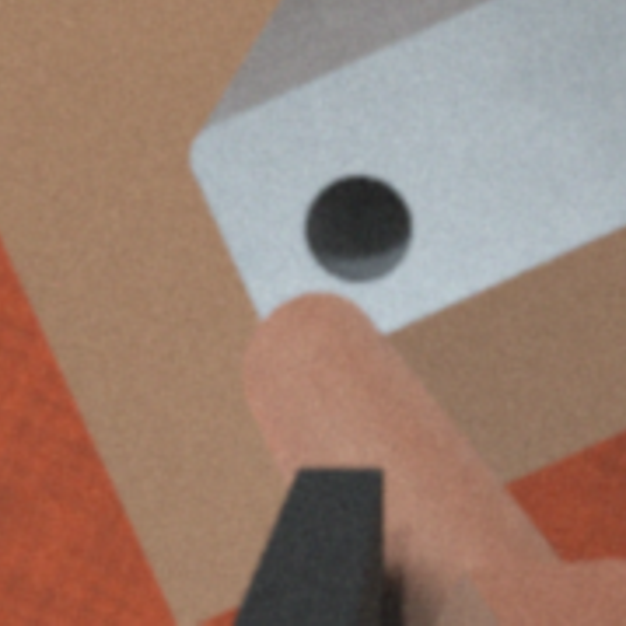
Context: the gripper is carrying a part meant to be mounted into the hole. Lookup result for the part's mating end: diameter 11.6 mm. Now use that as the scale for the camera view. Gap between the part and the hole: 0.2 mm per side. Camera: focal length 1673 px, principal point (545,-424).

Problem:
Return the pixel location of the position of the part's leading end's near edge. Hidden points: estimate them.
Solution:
(329,292)
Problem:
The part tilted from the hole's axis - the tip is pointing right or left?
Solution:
Left
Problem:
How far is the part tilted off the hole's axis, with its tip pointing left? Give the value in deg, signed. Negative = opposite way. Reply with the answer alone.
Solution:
16
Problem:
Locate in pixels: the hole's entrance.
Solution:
(358,229)
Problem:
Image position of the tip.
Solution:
(312,365)
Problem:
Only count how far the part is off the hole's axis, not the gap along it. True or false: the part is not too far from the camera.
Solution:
True
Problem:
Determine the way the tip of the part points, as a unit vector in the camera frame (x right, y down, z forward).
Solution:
[-0.32, 0.13, 0.94]
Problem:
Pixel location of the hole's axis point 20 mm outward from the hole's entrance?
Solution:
(335,310)
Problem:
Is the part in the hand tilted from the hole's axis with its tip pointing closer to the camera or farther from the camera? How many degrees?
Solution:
Farther, 13 degrees
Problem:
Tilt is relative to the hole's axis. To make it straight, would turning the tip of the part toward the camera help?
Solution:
Yes
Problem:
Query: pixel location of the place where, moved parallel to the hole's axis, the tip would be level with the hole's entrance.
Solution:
(369,169)
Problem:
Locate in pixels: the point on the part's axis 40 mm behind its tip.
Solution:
(438,569)
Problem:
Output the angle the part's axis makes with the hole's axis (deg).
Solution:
20 degrees
